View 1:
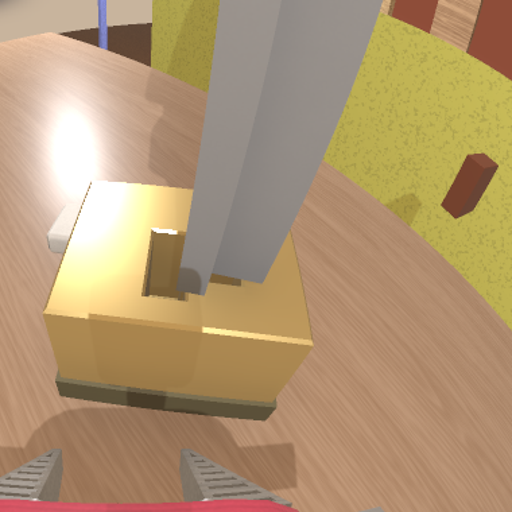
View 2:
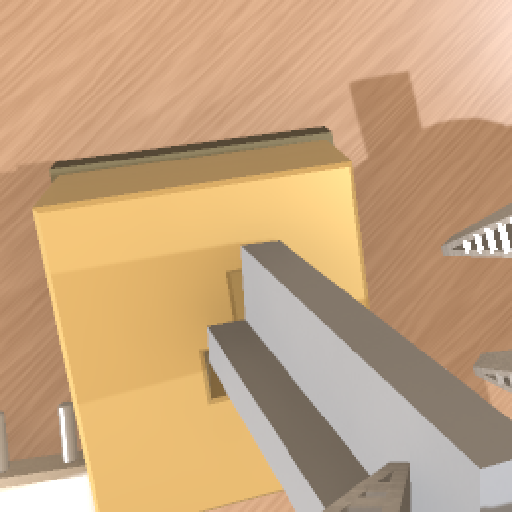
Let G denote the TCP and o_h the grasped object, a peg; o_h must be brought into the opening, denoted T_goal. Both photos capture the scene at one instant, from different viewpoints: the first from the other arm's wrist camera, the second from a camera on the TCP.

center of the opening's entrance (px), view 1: (195, 264)
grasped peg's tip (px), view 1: (223, 263)
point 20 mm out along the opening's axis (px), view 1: (204, 220)
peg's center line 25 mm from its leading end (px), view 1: (238, 215)
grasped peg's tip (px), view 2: (263, 297)
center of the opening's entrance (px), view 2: (266, 328)
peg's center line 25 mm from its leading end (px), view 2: (290, 326)
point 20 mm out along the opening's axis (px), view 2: (274, 357)
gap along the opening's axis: 0.0024 m
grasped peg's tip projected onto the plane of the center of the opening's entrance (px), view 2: (262, 294)
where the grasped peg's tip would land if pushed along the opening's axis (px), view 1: (221, 268)

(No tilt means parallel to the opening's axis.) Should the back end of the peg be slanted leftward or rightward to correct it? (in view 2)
It should be slanted leftward.

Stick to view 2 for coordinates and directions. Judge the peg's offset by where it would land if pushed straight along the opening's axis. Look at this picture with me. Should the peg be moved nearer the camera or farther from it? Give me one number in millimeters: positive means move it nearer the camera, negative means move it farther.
-9.3 mm

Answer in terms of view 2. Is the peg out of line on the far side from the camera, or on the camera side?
On the camera side, 9.3 mm.

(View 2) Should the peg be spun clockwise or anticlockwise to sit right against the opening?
anticlockwise

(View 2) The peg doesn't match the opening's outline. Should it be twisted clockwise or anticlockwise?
anticlockwise
